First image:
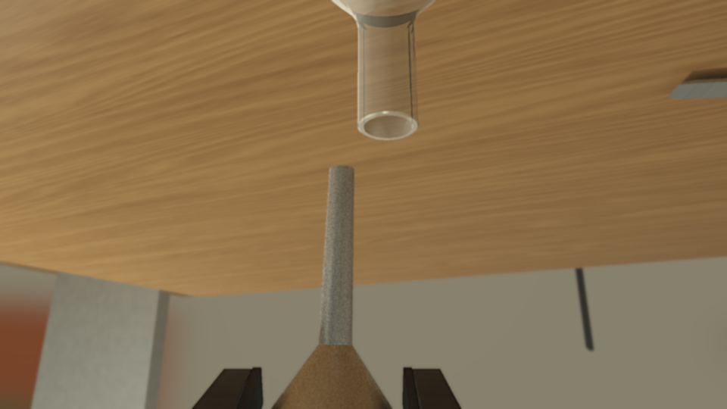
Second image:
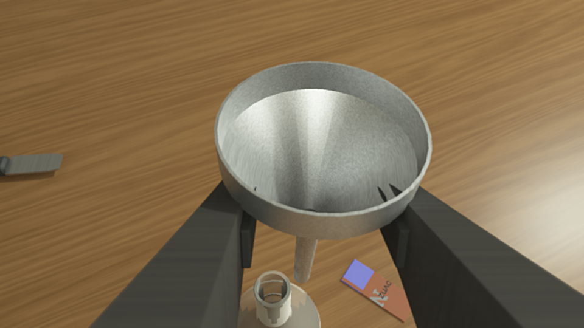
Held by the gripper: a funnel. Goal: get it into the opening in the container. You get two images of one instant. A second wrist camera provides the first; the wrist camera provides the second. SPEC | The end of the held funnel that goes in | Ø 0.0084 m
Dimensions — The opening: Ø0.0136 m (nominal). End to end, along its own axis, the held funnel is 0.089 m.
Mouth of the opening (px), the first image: (388, 127)
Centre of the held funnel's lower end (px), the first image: (342, 169)
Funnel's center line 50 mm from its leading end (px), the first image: (334, 362)
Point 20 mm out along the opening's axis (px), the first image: (389, 195)
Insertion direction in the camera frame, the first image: [0.00, -0.95, 0.31]
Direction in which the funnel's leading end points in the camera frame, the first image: [0.03, -0.97, 0.25]
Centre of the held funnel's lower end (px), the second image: (301, 275)
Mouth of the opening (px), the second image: (272, 288)
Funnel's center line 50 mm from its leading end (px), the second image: (310, 209)
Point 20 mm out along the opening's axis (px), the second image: (271, 271)
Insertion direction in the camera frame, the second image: [-0.01, 0.59, 0.81]
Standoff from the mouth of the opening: 12.0 mm
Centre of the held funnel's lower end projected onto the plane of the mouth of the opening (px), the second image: (300, 285)
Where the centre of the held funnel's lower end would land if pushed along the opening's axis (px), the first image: (342, 129)
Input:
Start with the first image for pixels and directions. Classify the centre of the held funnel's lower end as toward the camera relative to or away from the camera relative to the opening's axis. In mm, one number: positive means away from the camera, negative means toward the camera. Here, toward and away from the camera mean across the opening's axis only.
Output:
1.1
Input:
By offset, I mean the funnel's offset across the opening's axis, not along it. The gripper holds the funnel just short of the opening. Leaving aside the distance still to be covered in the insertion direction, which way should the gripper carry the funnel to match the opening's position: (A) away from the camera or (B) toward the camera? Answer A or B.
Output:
B
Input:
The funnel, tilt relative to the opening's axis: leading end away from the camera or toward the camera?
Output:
Toward
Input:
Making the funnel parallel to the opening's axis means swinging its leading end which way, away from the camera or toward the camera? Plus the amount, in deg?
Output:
Away, 4.0°
